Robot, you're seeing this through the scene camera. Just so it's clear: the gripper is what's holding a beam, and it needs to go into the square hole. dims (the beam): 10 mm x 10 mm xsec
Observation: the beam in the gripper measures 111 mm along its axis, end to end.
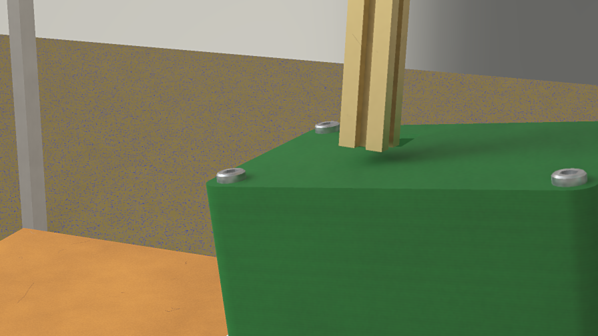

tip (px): (369, 145)
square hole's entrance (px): (387, 140)
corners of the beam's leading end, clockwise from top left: (338, 145), (357, 138), (399, 144), (381, 152)
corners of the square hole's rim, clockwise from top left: (356, 146), (375, 135), (417, 134), (399, 145)
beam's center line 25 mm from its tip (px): (377, 30)
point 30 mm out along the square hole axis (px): (373, 12)
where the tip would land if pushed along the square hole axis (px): (370, 160)
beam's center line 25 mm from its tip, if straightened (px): (356, 30)
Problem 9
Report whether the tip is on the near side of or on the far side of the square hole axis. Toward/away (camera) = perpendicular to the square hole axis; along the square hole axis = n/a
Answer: near side
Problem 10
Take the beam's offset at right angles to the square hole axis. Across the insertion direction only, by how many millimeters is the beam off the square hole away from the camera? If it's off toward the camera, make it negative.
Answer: -18.6 mm
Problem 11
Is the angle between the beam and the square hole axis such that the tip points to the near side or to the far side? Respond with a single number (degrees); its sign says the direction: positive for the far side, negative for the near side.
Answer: -1
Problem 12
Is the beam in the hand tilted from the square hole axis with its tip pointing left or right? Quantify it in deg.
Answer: left, 10 degrees
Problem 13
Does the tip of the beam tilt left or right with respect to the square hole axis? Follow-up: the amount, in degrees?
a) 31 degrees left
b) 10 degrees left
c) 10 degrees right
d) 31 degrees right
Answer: b
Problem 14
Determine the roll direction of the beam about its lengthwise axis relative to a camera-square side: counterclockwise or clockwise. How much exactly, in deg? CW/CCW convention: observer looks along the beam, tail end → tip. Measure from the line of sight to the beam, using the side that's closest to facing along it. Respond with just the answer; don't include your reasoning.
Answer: clockwise, 22 degrees
